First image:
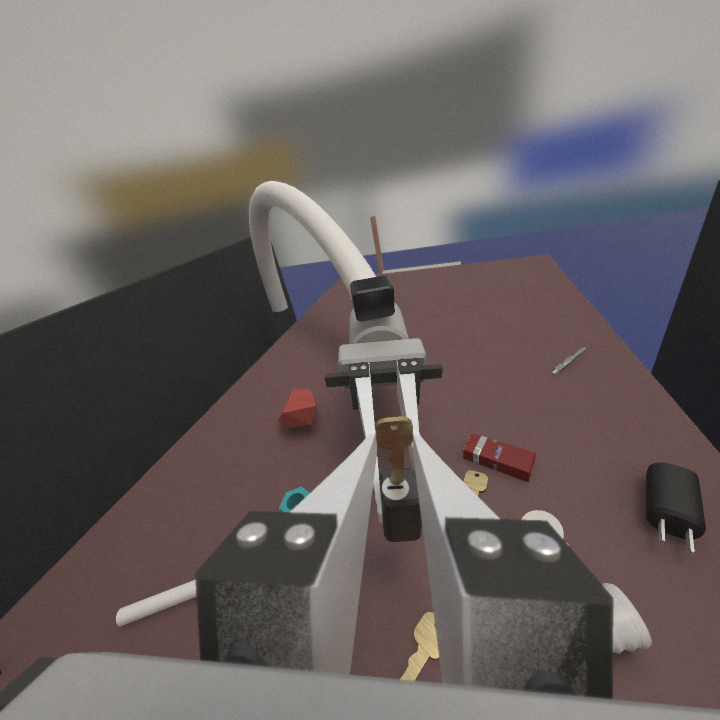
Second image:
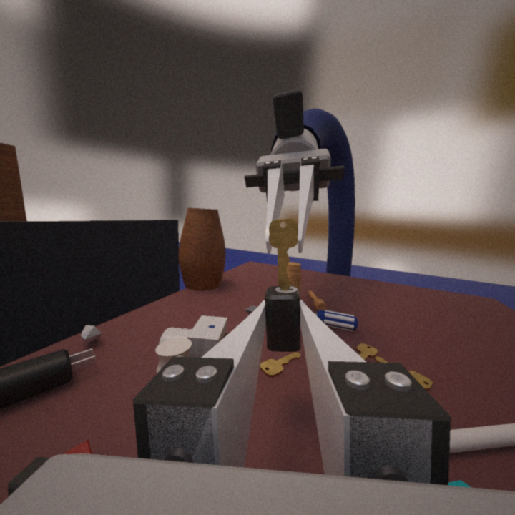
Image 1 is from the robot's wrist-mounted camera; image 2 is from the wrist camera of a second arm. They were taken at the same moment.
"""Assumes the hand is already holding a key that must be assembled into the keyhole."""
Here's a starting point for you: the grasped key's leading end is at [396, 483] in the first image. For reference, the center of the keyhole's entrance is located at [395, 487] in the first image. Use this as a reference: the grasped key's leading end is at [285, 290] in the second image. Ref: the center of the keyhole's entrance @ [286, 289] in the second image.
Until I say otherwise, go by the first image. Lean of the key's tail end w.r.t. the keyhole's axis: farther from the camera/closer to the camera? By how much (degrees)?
Farther, 2°
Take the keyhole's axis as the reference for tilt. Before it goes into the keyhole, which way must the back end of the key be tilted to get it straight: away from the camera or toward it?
The back end must be tilted 2° toward the camera.
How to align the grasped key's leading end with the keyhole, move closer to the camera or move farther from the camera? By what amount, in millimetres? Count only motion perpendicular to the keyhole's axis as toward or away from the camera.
Closer, 2.4 mm
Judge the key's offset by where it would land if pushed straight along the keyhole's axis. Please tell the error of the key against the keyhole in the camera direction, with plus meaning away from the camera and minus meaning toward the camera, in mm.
+2.4 mm
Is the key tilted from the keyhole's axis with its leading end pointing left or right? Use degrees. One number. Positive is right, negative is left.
0
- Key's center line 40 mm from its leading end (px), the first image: [394, 430]
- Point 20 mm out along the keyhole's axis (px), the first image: [394, 463]
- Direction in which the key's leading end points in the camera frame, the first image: [0.09, 0.86, 0.50]
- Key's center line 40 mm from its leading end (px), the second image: [283, 231]
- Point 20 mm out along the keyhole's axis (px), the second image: [285, 260]
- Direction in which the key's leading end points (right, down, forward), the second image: [0.05, 0.98, 0.20]
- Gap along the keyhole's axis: 0.2 mm
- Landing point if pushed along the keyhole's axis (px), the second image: [285, 290]
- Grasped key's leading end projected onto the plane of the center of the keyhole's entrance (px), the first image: [396, 483]
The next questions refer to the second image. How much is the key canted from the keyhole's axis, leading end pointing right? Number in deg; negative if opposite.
0
